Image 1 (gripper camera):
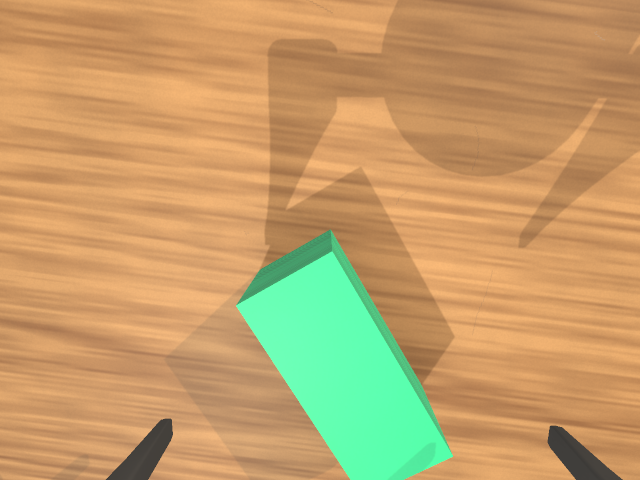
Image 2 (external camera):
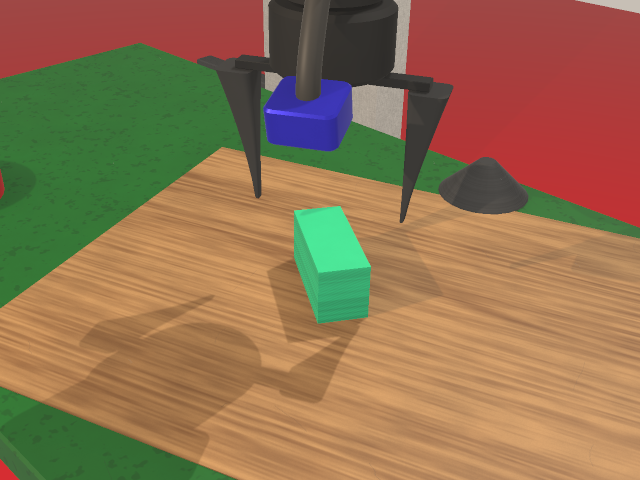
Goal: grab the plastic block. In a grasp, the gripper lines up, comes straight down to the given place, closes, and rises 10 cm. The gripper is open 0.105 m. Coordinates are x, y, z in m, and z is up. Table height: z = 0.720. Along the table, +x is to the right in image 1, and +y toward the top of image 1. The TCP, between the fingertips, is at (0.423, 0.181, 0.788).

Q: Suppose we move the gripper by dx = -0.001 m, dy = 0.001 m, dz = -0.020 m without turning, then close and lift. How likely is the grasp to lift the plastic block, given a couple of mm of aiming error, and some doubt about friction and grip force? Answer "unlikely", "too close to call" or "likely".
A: unlikely
